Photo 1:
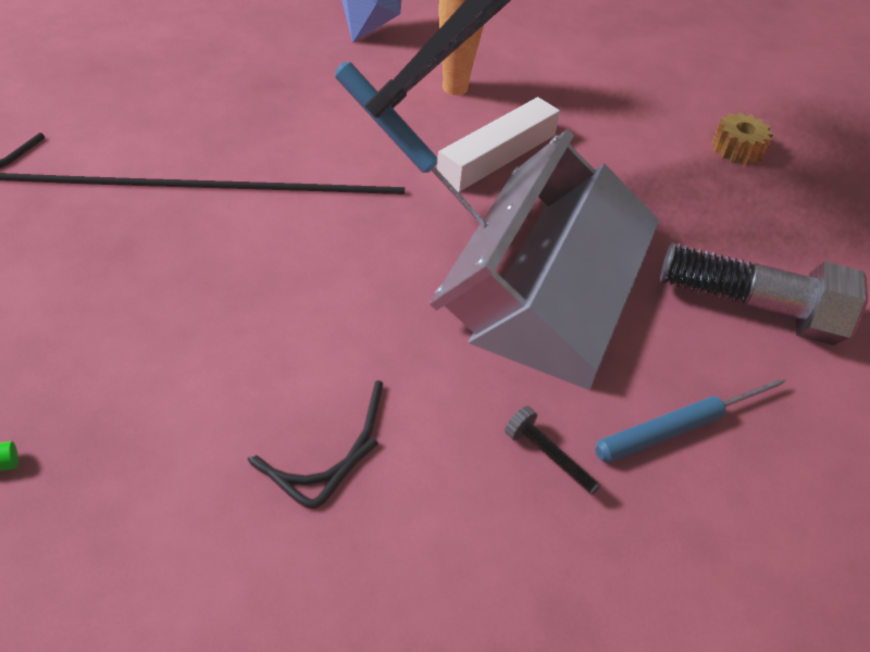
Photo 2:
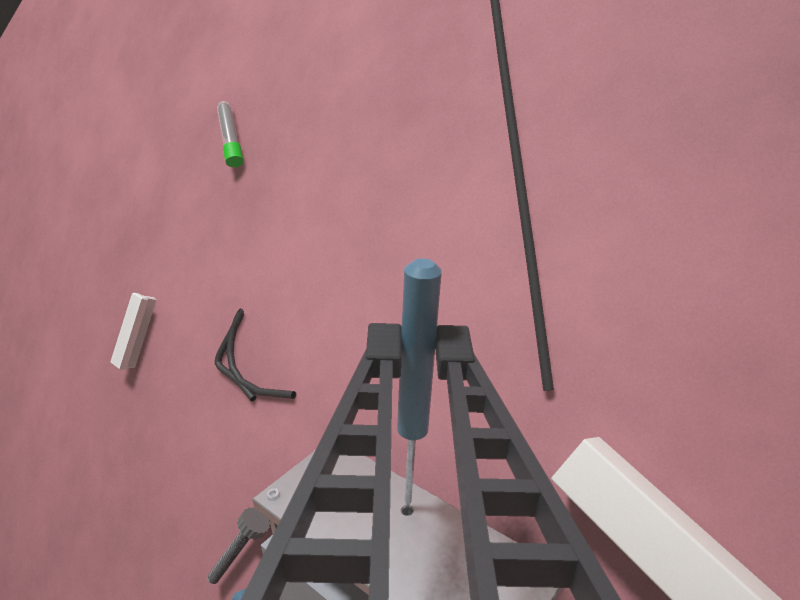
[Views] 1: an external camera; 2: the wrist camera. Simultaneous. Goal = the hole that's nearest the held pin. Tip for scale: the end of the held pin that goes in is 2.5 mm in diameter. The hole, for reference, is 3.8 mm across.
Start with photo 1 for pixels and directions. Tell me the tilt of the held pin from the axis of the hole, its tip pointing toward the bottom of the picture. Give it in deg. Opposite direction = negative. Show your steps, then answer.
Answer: Tip at (485, 225)
50 mm back along its center line: (410, 143)
If it were straight, that would be at (405, 149)
The difference has a component of 7.5 px toward the top of the picture
At about 2.26 px/mm, that's 7.5 / 2.26 = 3.3 mm
Its rear end leans asin(3.3 / 50) = 4° that way, so its tip points toward the bottom of the picture
=> 4
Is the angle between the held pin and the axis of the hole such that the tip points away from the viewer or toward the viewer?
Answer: Toward
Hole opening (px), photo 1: (486, 224)
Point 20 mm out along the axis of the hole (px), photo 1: (455, 194)
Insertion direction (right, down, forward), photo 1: [0.72, 0.65, 0.23]
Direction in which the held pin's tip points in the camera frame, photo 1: [0.68, 0.72, 0.14]
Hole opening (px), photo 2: (407, 510)
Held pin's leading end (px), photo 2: (407, 507)
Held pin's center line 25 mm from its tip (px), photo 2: (410, 456)
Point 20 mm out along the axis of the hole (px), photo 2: (403, 467)
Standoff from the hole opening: 0.2 mm
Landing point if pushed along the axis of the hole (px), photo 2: (407, 508)
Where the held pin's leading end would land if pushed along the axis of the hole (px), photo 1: (485, 226)
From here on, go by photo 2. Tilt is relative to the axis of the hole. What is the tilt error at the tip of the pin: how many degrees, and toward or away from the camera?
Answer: 4° away from the camera
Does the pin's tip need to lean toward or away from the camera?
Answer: It needs to lean toward the camera.
